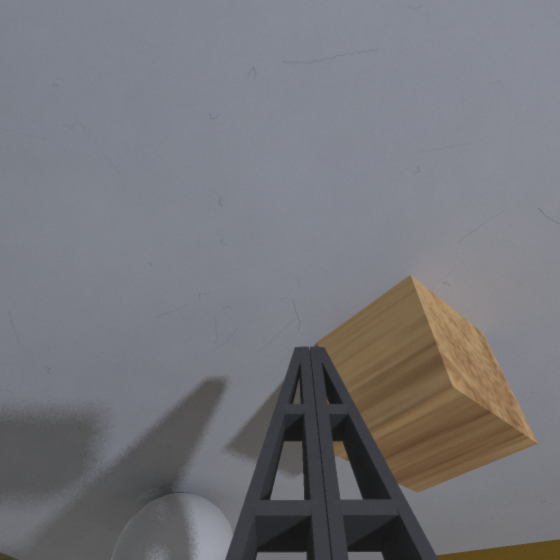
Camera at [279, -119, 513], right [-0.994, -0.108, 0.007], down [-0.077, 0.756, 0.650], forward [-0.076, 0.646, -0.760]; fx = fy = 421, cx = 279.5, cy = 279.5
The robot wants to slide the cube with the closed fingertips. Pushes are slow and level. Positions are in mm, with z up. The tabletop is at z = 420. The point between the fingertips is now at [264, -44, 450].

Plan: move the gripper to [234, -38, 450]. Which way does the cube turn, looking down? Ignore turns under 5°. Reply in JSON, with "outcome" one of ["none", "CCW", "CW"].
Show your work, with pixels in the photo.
The push goes from [309, 353] to [427, 377].
In the photo, it goes mostly right.
The center of mass is at [414, 386]. Projected to the push's height, it's at [423, 419].
The push's line passes above the center of mass.
Pushing right, above the center of mass, turns it clockwise.
Answer: {"outcome": "CW"}

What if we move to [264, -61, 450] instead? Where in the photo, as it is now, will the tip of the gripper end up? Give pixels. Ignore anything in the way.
[321, 299]

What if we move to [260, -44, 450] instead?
[328, 354]

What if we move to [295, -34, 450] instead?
[174, 371]

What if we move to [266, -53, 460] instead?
[309, 365]

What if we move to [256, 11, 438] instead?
[305, 432]

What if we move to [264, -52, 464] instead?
[319, 383]

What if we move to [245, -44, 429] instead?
[372, 297]
